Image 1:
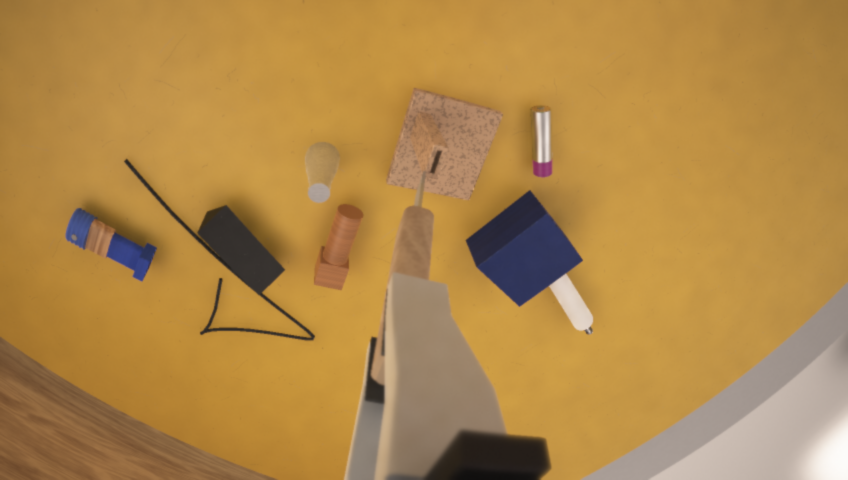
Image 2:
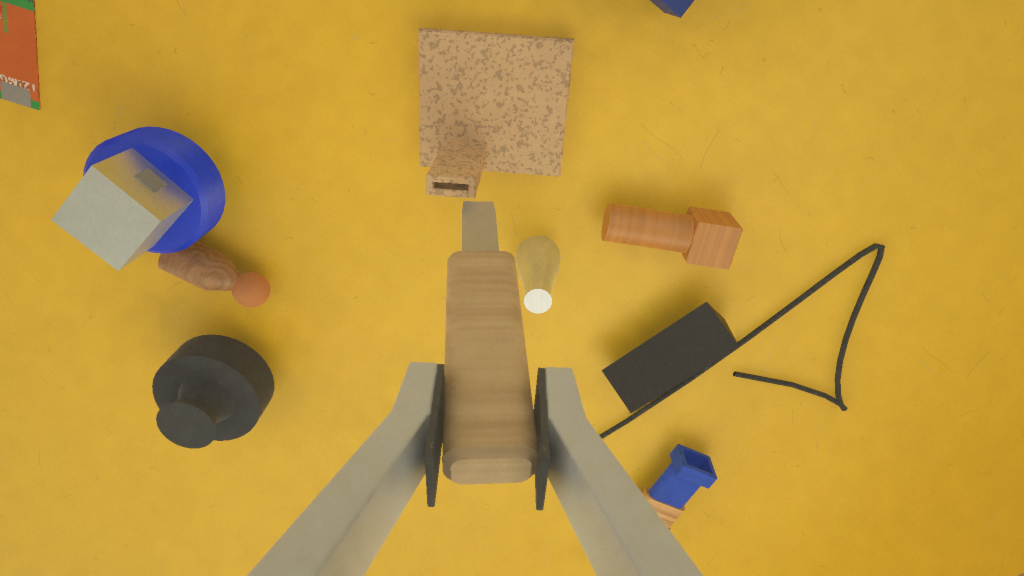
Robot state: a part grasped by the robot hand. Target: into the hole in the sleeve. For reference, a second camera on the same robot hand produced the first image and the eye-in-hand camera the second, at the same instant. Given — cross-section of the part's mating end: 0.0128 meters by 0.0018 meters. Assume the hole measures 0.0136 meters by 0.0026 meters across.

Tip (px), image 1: [421, 179]
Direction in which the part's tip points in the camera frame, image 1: [0.07, -0.63, 0.77]
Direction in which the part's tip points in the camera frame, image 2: [-0.07, -0.63, 0.77]

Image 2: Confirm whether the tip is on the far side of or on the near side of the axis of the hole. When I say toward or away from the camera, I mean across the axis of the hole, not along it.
Far side

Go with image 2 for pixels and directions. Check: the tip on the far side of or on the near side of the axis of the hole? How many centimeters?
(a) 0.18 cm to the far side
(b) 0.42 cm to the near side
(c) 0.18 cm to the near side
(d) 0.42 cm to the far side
a
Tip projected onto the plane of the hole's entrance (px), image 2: [478, 201]
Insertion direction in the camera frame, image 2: [0.04, -0.46, 0.88]
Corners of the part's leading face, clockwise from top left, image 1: [423, 170], [425, 171], [419, 188], [417, 188]
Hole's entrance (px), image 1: [436, 162]

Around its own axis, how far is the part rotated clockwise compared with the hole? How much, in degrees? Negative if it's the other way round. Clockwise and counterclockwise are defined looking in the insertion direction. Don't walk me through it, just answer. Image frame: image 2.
-1

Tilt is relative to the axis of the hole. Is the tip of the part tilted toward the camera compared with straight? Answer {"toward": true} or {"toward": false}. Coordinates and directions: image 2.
{"toward": true}

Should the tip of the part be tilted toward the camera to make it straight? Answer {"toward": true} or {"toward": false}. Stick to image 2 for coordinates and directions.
{"toward": false}

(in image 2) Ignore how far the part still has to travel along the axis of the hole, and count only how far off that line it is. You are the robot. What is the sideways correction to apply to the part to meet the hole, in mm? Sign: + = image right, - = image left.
-12.0 mm

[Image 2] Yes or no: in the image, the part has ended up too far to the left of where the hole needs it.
No
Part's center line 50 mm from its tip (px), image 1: [413, 237]
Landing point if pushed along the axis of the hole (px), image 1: [421, 178]
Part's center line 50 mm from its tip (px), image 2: [482, 282]
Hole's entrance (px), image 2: [450, 186]

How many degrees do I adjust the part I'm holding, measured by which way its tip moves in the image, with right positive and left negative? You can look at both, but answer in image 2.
10°

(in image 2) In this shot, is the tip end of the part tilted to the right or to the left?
It's tilted to the left.
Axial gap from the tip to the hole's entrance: 0.12 cm
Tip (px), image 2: [478, 202]

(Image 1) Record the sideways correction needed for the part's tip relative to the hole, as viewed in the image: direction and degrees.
Left, 13°

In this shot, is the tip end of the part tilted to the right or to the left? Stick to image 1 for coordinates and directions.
It's tilted to the right.
